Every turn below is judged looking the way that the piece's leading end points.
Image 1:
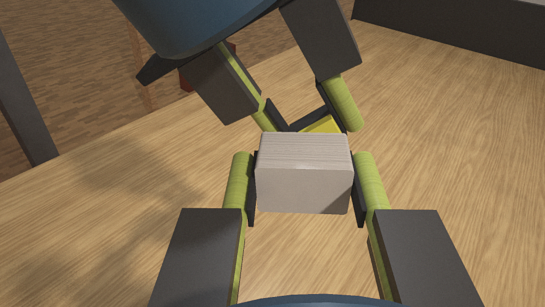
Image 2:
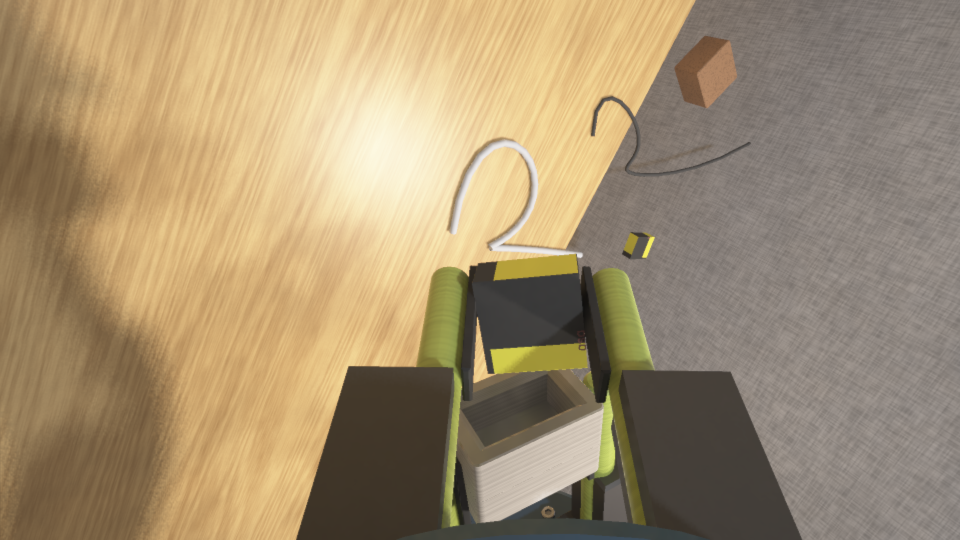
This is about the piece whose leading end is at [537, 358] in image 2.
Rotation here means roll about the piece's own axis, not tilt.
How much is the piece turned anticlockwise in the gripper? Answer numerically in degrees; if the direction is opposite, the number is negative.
-4
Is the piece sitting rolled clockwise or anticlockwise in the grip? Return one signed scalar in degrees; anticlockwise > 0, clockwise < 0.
-4
